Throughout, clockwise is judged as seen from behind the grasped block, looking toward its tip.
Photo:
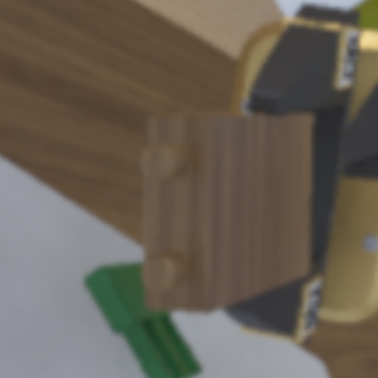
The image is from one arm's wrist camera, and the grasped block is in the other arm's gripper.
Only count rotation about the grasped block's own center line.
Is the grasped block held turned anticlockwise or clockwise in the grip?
clockwise
